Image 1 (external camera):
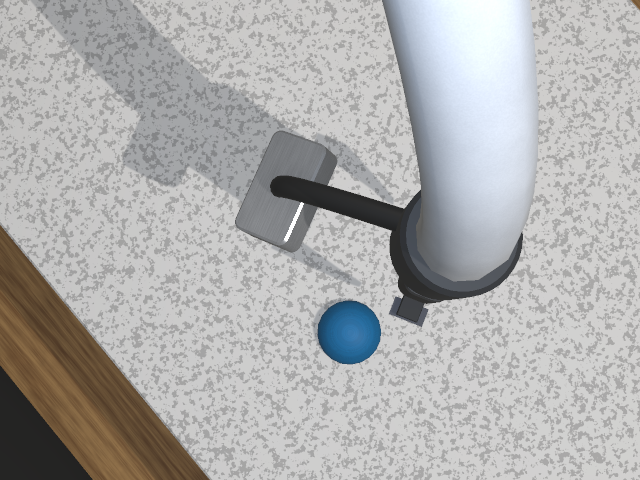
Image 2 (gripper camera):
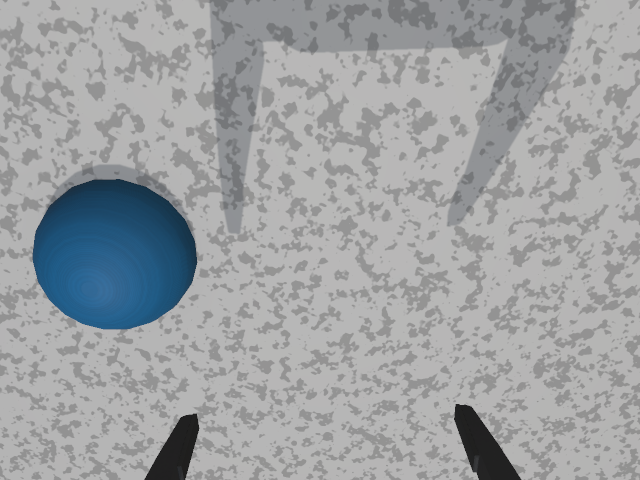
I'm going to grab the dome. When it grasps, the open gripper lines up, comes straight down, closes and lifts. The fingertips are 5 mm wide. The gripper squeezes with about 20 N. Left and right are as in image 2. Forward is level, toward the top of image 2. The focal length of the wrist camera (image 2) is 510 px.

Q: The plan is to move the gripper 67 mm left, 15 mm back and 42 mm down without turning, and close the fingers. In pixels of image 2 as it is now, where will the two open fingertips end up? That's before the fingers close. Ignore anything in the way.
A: (35, 367) and (228, 360)

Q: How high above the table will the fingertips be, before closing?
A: 12 mm

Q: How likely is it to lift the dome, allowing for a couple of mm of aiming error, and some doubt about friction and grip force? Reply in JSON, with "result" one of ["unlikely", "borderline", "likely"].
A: {"result": "unlikely"}
